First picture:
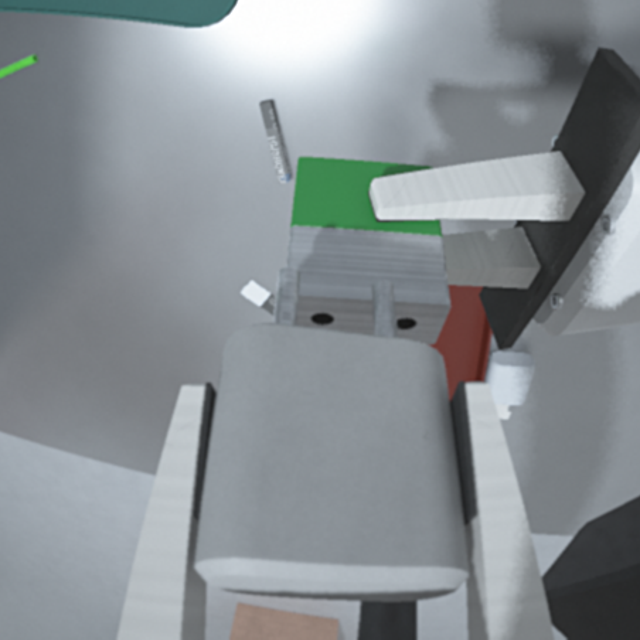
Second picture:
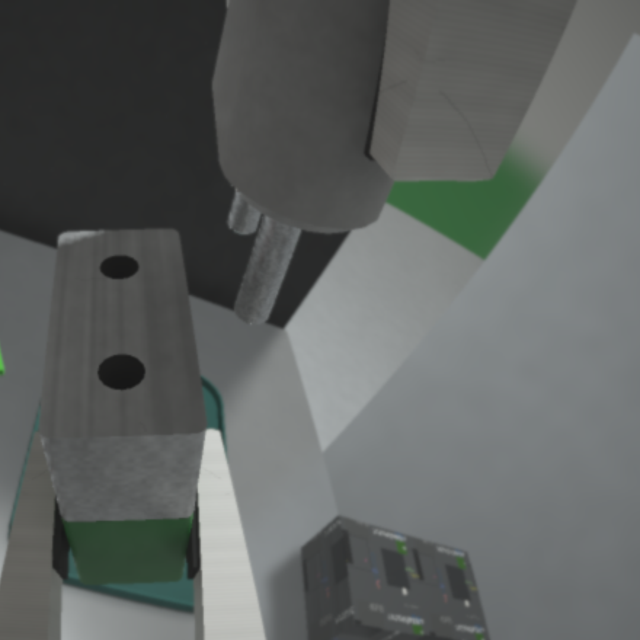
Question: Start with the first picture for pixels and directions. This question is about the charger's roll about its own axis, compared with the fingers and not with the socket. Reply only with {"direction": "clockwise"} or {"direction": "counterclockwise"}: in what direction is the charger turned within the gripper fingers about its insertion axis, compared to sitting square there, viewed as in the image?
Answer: {"direction": "clockwise"}
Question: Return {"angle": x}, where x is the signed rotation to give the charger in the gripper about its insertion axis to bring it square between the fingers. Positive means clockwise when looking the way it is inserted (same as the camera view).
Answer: {"angle": -12}
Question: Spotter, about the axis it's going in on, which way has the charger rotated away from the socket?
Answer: Clockwise
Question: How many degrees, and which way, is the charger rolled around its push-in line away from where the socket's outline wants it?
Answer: 7° clockwise.
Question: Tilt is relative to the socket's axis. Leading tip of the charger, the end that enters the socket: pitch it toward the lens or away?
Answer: Toward the lens
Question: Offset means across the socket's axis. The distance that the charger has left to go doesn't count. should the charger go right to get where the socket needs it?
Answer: yes
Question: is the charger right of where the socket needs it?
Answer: no
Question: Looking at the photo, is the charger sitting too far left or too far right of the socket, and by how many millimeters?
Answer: Too far left, 6.0 mm
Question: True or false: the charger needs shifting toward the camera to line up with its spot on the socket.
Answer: False
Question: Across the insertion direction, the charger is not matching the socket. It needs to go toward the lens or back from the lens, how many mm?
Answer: Back from the lens, 17.6 mm.
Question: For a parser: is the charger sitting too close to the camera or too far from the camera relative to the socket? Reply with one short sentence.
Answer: It is too close to the camera.
